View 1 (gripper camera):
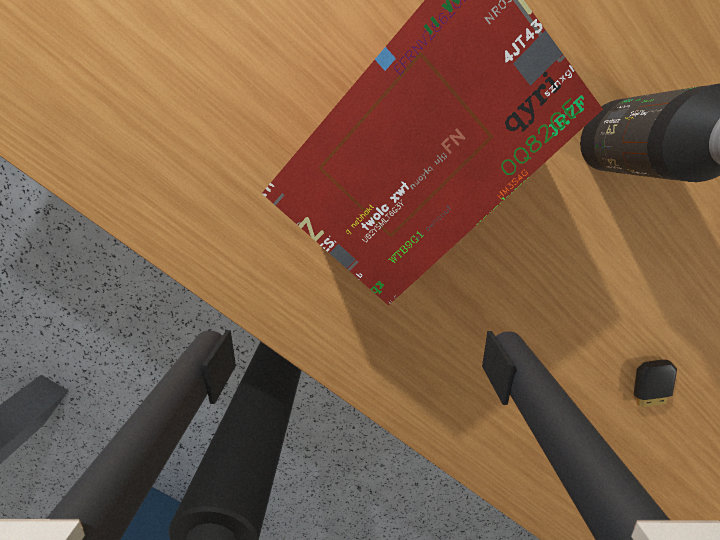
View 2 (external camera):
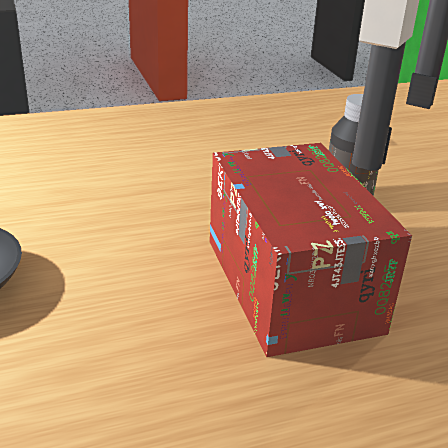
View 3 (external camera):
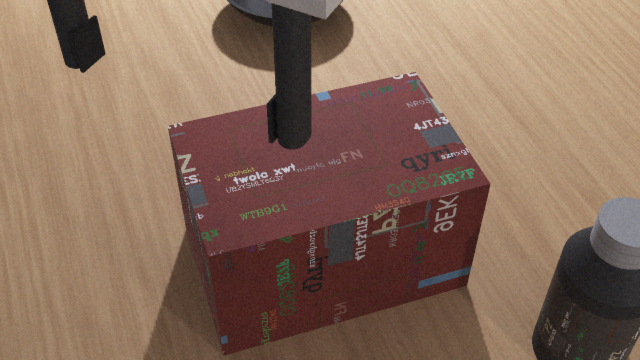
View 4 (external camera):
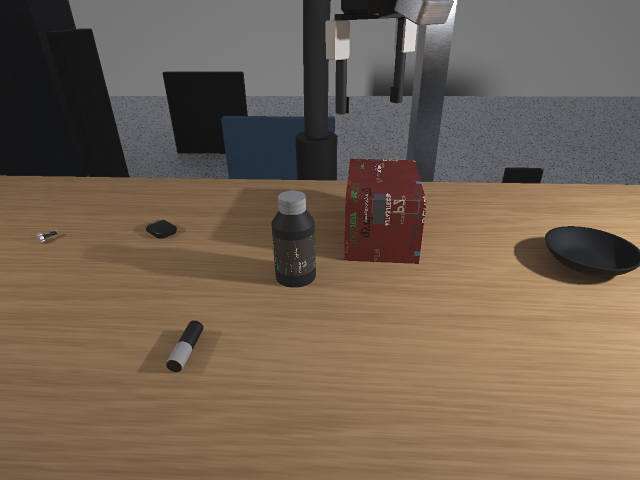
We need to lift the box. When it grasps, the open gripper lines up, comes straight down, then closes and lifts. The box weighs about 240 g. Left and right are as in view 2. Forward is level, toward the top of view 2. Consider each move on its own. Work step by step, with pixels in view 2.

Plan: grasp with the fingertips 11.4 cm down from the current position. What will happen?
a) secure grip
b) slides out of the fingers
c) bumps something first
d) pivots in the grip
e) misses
Open fingertips: (338, 334) and (383, 263)
Their height above the table: 3.6 cm
Way in: clear.
The fingers overlap it by 4.4 cm from their tips.
They meet a corner or a slope.
That's too steep for friction to hold.
Answer: b

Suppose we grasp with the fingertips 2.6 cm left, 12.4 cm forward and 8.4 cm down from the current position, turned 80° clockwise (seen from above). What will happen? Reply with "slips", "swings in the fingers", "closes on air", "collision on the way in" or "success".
Open fingertips: (253, 155) and (360, 175)
Their height above the table: 6.5 cm
Way in: clear.
The fingers overlap it by 1.5 cm from their tips.
They meet a corner or a slope.
That's too steep for friction to hold.
Answer: slips

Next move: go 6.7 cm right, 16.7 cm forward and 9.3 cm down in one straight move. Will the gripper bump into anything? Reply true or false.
Path of the gripper's tip: (396, 130) to (408, 154)
Height above the table: 15.0 cm to 5.7 cm
Nothing is in the way.
Answer: false

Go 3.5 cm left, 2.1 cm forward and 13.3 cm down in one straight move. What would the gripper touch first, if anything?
Path of the gripper's tip: (396, 130) to (301, 296)
Height above the table: 15.0 cm to 1.7 cm
After 7.3 cm, a finger hits the box at (368, 190).
Answer: The box
